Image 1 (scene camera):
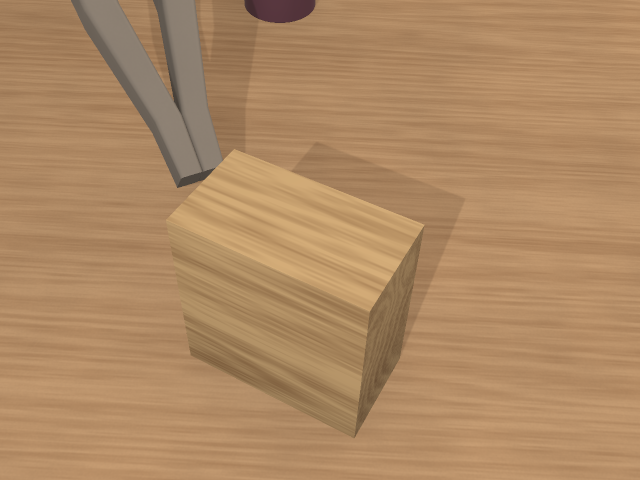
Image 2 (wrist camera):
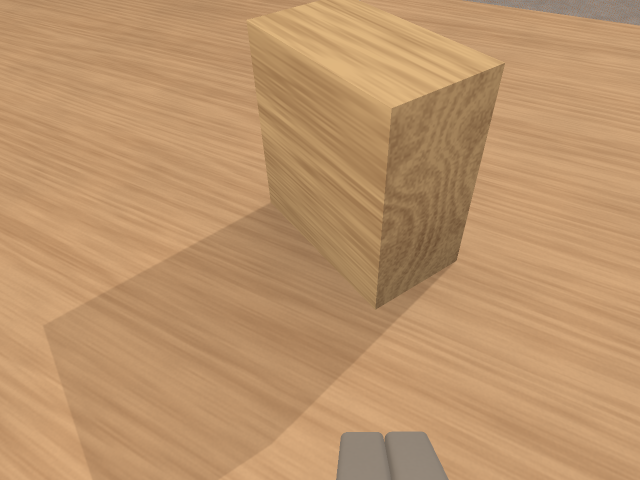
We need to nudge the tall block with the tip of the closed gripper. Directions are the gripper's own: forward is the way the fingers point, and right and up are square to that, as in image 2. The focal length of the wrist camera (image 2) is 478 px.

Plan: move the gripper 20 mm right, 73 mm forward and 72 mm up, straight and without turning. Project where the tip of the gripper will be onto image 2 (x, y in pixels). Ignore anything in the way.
(420, 137)

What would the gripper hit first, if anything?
The tall block

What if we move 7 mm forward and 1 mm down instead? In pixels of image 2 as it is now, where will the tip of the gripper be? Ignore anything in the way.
(380, 454)

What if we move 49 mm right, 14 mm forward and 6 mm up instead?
(583, 409)
